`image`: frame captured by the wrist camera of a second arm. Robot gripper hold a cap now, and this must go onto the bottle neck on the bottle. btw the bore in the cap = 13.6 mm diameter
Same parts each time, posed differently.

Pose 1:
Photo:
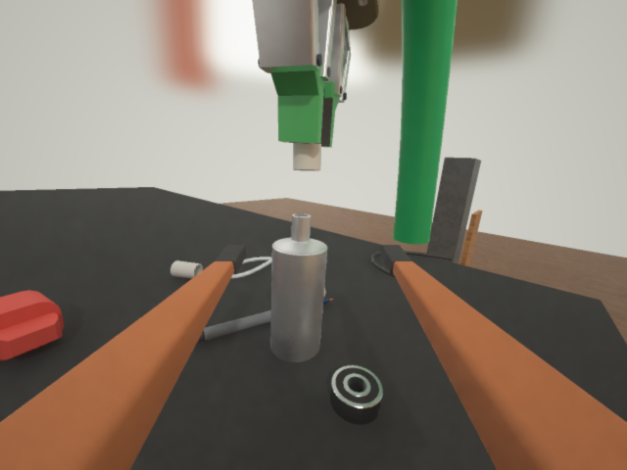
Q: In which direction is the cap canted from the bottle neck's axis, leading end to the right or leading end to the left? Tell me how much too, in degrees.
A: Right, 3 degrees
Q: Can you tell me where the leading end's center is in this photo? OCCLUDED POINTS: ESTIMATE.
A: (307, 170)
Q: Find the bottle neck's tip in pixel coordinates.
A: (301, 215)
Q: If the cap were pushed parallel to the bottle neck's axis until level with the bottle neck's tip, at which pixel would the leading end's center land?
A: (304, 215)
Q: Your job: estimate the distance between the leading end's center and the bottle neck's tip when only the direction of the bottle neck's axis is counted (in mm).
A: 28.0 mm

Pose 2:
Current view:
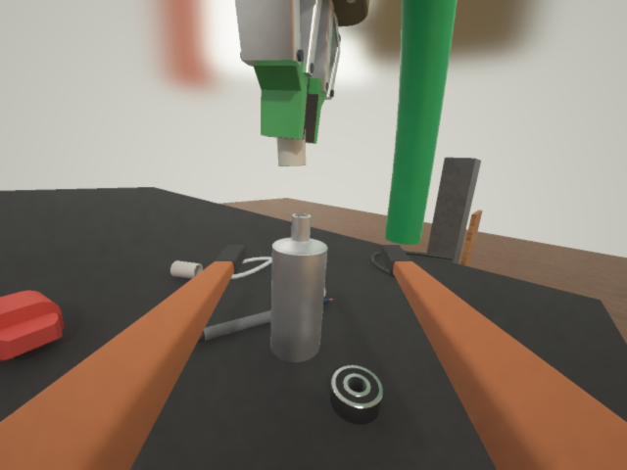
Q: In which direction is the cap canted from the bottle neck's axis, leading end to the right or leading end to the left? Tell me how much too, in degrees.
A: Right, 5 degrees
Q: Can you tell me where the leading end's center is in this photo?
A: (292, 165)
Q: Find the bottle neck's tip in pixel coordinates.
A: (301, 215)
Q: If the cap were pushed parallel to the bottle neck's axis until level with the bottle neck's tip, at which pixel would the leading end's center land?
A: (290, 213)
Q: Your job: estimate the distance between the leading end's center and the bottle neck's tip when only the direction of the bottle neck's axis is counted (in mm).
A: 30.1 mm

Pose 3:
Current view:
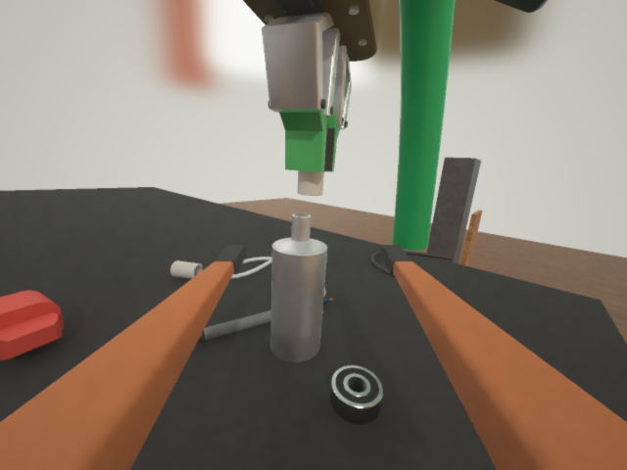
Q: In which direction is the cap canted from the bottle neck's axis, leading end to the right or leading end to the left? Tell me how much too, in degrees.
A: 0 degrees
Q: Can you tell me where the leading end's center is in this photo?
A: (309, 194)
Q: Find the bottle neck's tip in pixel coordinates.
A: (301, 215)
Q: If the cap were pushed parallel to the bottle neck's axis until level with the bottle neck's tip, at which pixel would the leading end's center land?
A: (308, 212)
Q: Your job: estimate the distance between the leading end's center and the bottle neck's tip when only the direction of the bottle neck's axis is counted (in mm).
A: 12.5 mm

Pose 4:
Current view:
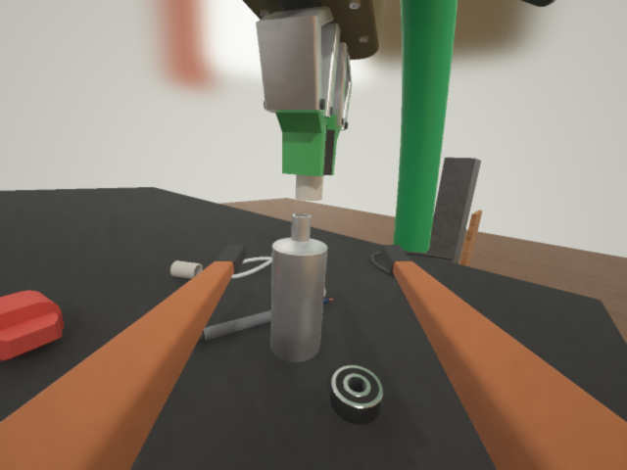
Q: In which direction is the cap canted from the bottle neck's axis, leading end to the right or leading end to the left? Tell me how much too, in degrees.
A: 0 degrees
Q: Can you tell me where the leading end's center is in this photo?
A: (308, 198)
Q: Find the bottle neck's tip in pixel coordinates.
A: (301, 215)
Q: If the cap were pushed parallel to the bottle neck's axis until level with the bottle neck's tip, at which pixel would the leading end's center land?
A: (307, 215)
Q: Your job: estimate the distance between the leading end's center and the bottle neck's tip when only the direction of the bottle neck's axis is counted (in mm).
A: 10.6 mm

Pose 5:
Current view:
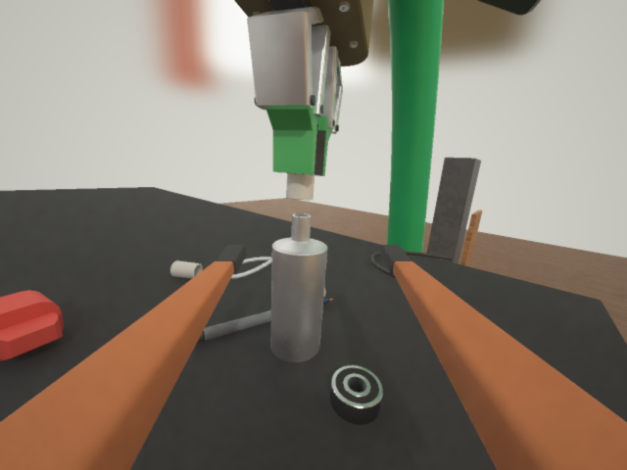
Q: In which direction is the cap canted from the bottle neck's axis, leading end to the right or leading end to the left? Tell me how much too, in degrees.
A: Left, 1 degree
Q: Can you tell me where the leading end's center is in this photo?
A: (299, 198)
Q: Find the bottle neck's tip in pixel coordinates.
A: (301, 215)
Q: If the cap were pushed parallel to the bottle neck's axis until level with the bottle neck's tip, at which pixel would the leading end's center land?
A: (298, 215)
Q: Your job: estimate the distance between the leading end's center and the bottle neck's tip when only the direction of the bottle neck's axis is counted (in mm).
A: 10.5 mm

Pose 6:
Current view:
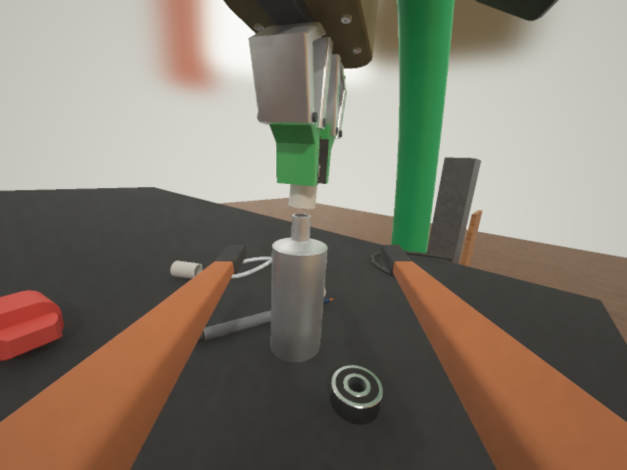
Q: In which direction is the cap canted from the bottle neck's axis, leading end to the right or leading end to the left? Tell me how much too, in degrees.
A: Left, 3 degrees
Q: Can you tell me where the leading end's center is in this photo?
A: (301, 207)
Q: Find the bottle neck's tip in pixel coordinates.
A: (301, 215)
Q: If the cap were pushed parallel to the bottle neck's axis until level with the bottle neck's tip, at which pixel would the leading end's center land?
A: (301, 214)
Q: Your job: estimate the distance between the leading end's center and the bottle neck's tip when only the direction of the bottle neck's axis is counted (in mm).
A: 5.0 mm

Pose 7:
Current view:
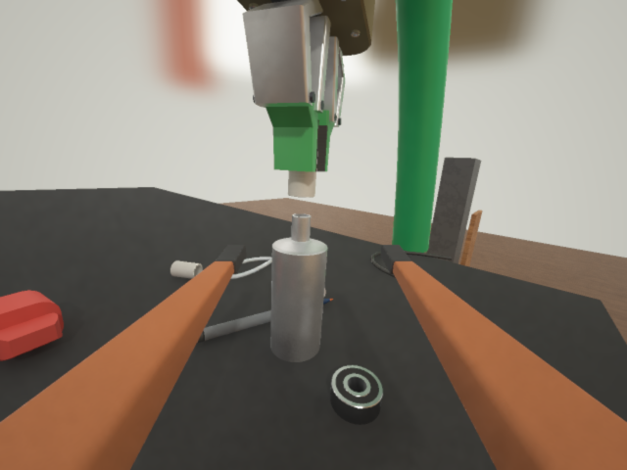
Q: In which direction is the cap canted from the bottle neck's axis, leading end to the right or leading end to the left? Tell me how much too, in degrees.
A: 0 degrees
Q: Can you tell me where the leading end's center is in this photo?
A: (301, 195)
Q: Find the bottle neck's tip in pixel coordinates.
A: (301, 215)
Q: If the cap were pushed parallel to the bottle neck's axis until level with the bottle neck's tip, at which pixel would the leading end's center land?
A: (300, 215)
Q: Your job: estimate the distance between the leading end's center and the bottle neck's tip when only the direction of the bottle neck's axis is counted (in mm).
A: 12.5 mm
